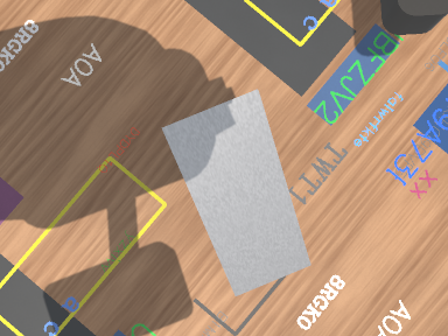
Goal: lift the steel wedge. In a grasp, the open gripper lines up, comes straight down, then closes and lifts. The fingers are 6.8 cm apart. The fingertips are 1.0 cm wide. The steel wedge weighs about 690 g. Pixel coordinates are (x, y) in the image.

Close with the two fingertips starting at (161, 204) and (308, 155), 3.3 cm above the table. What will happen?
It's held firmly, and lifts cleanly.
